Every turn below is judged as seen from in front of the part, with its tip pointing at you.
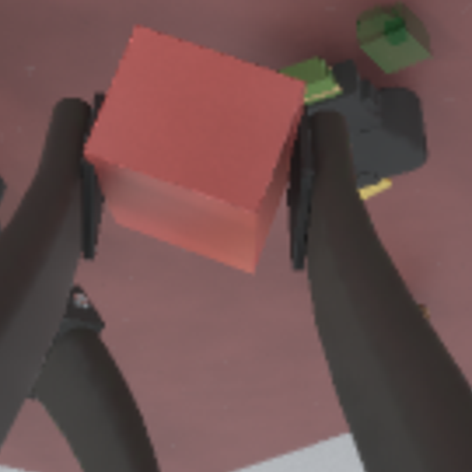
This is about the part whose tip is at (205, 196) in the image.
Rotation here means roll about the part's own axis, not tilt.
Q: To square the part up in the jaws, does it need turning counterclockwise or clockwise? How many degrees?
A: clockwise, 18 degrees

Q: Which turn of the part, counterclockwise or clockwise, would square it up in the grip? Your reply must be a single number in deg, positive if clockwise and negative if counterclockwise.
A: 18
